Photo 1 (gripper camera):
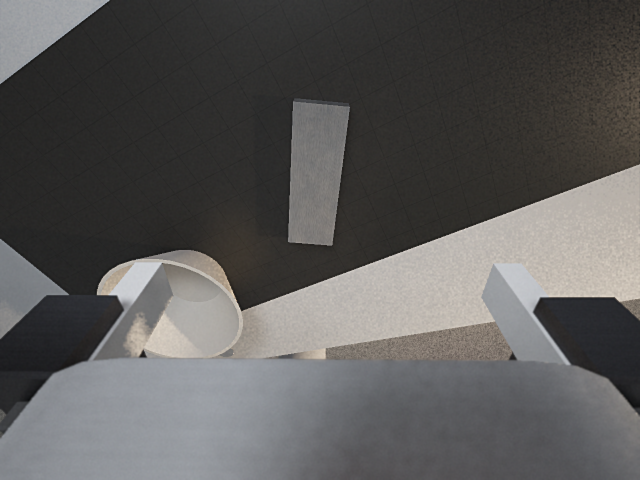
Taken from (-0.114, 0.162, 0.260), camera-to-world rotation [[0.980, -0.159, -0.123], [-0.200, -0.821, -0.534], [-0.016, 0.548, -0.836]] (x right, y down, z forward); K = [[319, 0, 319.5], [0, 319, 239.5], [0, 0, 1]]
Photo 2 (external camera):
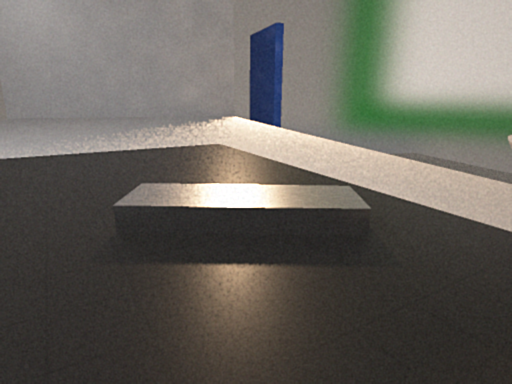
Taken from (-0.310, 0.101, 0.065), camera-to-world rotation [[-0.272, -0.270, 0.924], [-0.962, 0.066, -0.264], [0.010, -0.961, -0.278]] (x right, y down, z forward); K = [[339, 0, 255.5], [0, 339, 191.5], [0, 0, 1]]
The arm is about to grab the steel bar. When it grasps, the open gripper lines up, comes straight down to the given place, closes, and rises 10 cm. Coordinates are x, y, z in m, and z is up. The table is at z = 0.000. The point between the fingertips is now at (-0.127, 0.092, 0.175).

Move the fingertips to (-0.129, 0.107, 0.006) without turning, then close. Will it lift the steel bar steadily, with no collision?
No.
